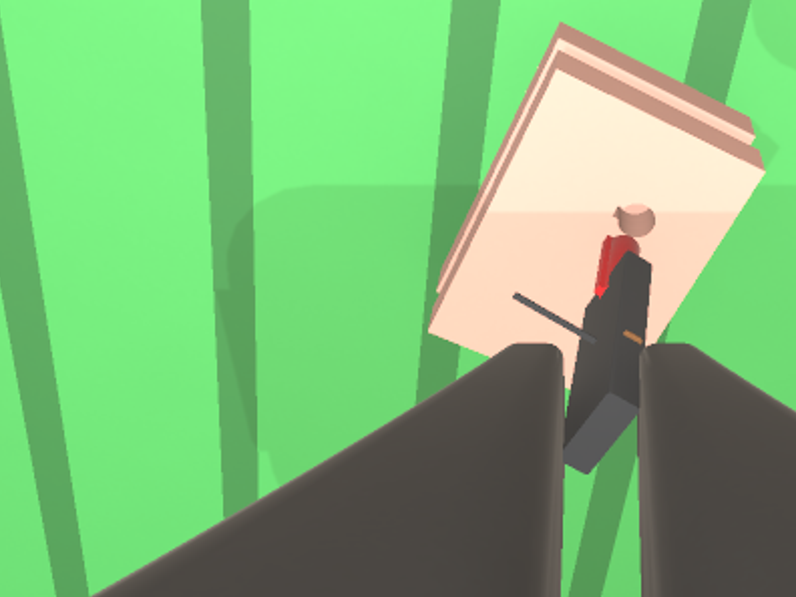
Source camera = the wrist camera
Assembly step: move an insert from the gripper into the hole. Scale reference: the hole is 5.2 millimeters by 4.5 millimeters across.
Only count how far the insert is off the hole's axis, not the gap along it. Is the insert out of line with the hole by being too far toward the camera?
No
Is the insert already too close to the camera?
No
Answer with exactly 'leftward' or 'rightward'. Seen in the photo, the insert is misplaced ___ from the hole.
leftward
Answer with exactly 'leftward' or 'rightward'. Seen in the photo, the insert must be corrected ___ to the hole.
rightward
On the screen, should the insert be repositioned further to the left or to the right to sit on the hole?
It should be repositioned further to the right.
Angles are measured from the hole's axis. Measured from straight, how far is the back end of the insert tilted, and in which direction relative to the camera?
2°, toward the camera
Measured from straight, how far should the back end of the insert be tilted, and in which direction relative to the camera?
2°, away from the camera
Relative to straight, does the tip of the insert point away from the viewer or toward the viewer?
away
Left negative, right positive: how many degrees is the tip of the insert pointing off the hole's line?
5°
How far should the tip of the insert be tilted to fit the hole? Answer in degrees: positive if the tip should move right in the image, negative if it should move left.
-5°
